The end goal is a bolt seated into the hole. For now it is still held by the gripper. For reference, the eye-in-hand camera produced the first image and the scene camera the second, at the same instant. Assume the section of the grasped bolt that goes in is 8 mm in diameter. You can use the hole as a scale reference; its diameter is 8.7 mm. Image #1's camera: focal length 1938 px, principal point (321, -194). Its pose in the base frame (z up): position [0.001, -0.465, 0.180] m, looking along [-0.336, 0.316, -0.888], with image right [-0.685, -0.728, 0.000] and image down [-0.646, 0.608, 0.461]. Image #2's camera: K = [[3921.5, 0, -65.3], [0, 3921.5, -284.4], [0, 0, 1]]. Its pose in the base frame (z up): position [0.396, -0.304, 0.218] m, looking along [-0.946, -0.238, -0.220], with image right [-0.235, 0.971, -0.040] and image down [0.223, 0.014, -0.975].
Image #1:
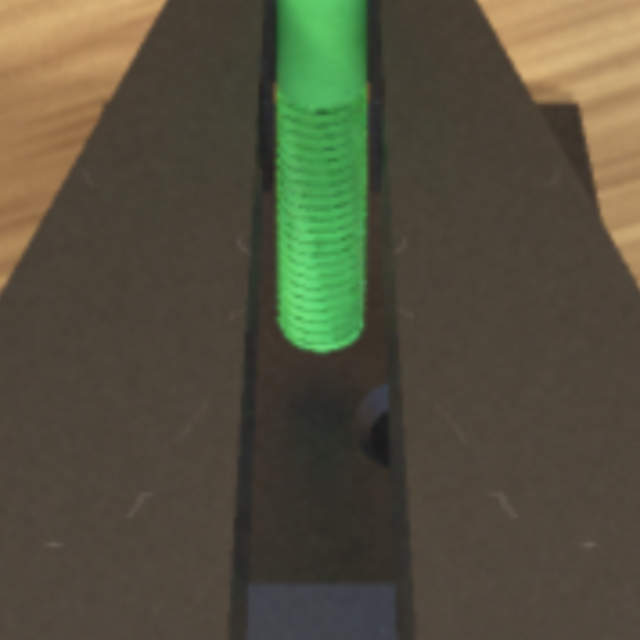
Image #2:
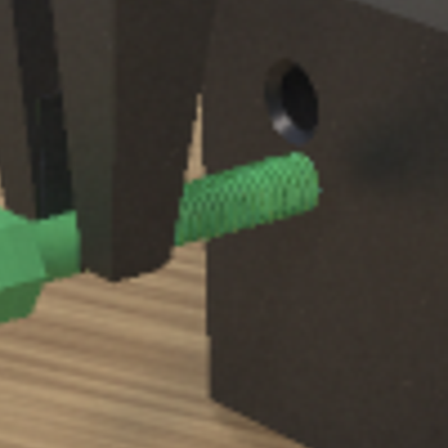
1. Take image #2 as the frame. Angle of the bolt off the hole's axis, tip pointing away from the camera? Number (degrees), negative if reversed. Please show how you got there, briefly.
If it were straight, the bolt would be seen about 55° from end-on
It's seen about 55° from end-on
Its back end leans 55 - 55 = 0°
=> 0
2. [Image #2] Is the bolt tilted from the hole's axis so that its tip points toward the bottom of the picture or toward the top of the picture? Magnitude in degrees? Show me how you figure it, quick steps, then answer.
Tip at (302, 181)
30 mm back along its center line: (116, 232)
If it were straight, that would be at (116, 232)
The difference has a component of 0.0 px toward the bottom of the picture
At about 7.92 px/mm, that's 0.0 / 7.92 = 0.0 mm
Its back end leans asin(0.0 / 30) = 0° that way
=> 0 deg
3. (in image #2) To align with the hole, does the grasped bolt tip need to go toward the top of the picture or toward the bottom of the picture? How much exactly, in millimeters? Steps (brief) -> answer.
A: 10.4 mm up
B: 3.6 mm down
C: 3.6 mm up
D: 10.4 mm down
Tip at (302, 181), hole at (291, 101)
Gap along the axis ≈ 5.2 mm
Pushed straight in, it lands at (333, 172)
Its miss has a component of 79.3 px toward the bottom of the picture
Scale that way ≈ 7.59 px/mm
Offset = 79.3 / 7.59 = 10.4 mm
=> A
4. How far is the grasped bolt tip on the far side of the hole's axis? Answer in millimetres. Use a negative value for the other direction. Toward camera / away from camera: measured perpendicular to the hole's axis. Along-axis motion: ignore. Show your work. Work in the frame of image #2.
Image #2: tip at (302, 181), hole at (291, 101)
Image #1: tip at (321, 322), hole at (417, 425)
Let g be the gap along the axis, d the offset away from image #2's camera, and s the offset downward in image #2
s ≈ 10.4 mm
In image #2 it looks 1.4 mm out along the axis: 0.81 g + 0.58 d - 0.01 s = 1.4
In image #1 it looks -9.1 mm across the axis (right is positive): 0.89 d - 0.46 s = -9.1
Solving: g = 5.3 mm, d = -4.8 mm
=> -4.8
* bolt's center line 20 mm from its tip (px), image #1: (321, 147)
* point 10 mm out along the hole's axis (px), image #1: (420, 341)
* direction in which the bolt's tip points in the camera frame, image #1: [0.00, 0.89, 0.46]
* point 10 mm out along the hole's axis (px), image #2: (231, 117)
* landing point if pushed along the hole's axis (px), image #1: (321, 365)
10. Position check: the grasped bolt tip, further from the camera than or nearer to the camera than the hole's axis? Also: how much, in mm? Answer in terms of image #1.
7.3 mm further
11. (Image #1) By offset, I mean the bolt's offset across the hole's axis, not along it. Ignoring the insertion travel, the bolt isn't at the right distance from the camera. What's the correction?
Bring it closer to the camera.
